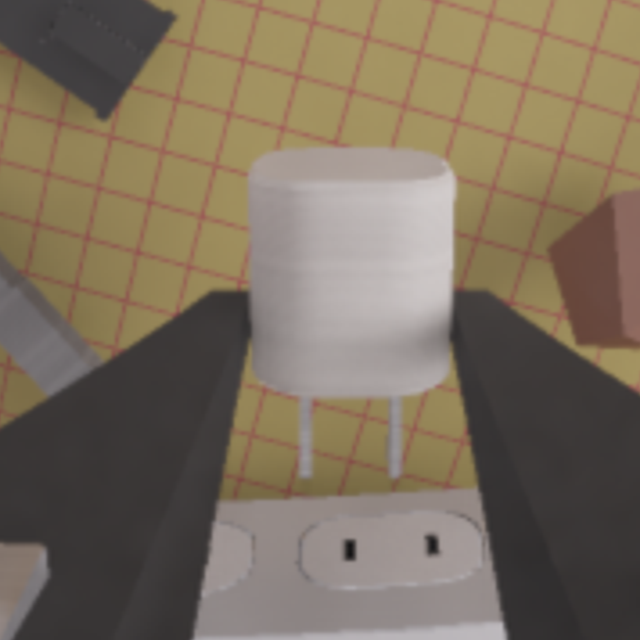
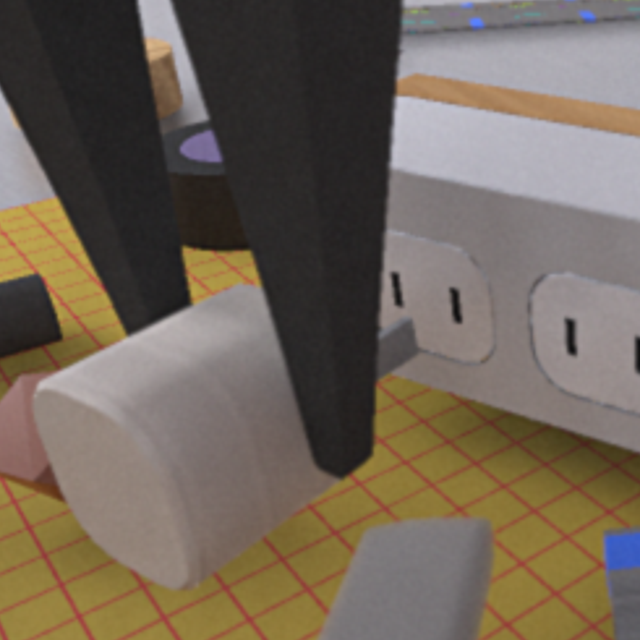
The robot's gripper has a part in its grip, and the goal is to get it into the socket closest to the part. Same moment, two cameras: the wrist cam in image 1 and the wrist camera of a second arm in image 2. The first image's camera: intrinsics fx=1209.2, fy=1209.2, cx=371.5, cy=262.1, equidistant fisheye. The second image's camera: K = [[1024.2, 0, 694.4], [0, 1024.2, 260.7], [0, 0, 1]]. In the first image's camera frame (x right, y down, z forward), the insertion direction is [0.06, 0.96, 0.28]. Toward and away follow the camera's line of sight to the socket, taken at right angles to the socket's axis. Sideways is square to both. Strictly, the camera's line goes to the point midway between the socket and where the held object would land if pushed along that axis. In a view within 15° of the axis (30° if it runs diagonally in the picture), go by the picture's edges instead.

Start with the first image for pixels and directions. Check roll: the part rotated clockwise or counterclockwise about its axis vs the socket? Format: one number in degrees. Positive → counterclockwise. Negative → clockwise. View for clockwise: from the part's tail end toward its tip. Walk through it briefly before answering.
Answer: Across its tip, its midline runs from (300, 470) to (398, 469)
Matched to the socket, that would run from (300, 469) to (398, 470)
So it's rolled about 2° counterclockwise
=> 2
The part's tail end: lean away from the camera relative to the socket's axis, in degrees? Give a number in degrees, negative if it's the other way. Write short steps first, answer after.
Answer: If it were straight, the part would be seen about 64° from end-on
It's seen about 65° from end-on
Its tail end leans 65 - 64 = 1° farther from the camera, so its tip points closer to the camera
=> 1
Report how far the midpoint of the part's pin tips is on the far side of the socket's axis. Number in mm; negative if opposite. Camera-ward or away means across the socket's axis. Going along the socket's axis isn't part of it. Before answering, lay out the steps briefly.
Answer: The first image: tip at (349, 470), socket at (391, 547)
The second image: tip at (383, 324), socket at (426, 297)
Let g be the gap along the axis, d the offset away from the first image's camera, and s the offset to the right in the first image
s ≈ -5.4 mm
In the first image it looks 11.6 mm out along the axis: 0.87 g + 0.5 d + 0.01 s = 11.6
In the second image it looks -0.1 mm across the axis (down is positive): 0.81 d - 0.59 s = -0.1
Solving: g = 15.7 mm, d = -4.1 mm
=> -4.1
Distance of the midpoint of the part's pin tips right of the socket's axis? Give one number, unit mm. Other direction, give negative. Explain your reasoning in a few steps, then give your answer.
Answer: Tip at (349, 470), socket at (391, 547)
Gap along the axis ≈ 15.8 mm
Pushed straight in, it lands at (356, 563)
Its miss has a component of 35.6 px left
Scale that way ≈ 6.58 px/mm
Offset = 35.6 / 6.58 = 5.4 mm
=> -5.4
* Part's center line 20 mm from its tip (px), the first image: (350, 339)
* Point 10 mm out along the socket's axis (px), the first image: (387, 490)
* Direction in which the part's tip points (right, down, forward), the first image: [-0.01, 0.97, 0.25]
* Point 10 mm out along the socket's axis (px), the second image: (385, 323)
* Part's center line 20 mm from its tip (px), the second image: (277, 388)
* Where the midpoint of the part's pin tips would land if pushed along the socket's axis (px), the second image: (448, 282)
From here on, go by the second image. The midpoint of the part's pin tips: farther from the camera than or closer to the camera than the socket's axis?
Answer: Closer
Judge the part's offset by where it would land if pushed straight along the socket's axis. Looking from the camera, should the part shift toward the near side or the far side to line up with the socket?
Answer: Far side
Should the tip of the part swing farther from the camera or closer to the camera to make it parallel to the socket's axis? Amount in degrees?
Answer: 4° farther
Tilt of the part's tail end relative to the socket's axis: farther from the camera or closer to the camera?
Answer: Farther
